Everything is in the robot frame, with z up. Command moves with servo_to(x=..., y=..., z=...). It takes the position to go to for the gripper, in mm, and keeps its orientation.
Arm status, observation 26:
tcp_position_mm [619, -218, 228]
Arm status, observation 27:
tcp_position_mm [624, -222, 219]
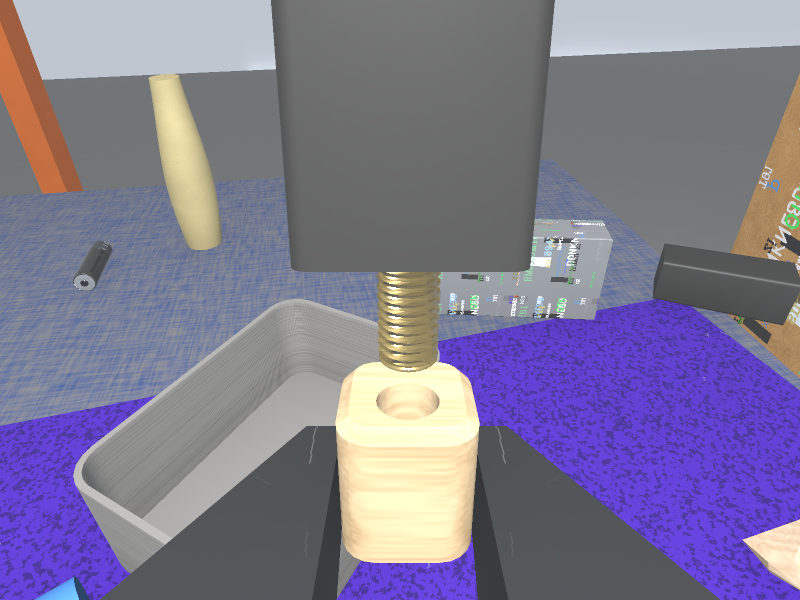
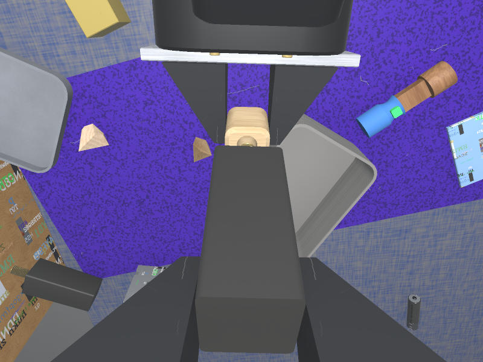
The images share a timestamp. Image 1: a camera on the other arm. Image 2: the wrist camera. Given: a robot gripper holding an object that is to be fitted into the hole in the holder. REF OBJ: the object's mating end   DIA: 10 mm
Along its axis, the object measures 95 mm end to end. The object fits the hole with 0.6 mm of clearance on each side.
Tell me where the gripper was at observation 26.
[619, -218, 228]

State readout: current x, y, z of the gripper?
[624, -222, 219]
